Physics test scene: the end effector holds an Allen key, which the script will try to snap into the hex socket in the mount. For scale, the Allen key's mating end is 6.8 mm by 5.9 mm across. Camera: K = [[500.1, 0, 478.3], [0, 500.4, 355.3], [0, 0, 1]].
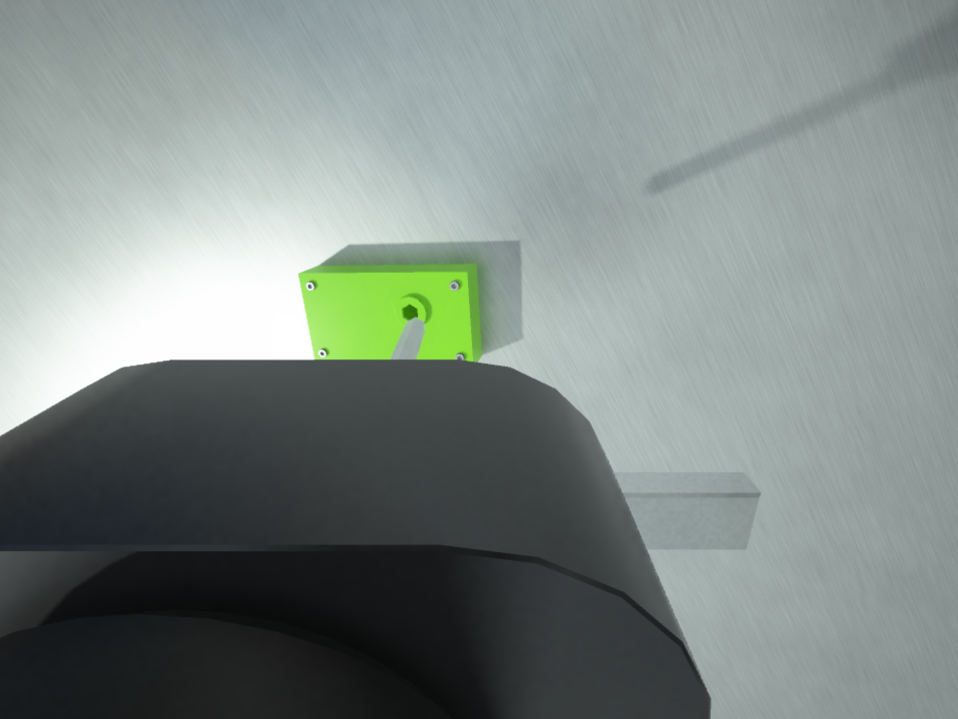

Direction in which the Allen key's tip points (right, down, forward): [0.00, -0.37, 0.93]
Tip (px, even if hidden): (415, 326)
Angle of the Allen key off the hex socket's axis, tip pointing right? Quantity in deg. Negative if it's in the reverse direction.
-13
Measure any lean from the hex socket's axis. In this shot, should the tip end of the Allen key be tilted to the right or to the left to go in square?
It should be tilted to the right.
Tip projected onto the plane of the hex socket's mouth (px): (451, 293)
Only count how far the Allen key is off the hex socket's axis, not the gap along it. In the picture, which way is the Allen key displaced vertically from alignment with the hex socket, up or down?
Up
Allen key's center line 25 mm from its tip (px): (405, 354)
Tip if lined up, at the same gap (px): (366, 349)
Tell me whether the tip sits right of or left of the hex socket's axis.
Right
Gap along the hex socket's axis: 42.8 mm
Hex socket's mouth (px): (410, 312)
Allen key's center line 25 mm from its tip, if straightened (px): (385, 354)
